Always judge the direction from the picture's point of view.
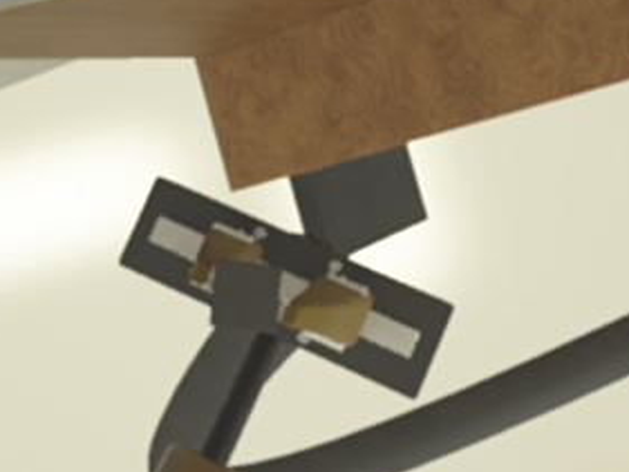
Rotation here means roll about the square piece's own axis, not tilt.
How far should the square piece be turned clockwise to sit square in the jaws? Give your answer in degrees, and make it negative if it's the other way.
17

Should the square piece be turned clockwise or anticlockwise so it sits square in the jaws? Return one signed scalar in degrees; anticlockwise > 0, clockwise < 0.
-17
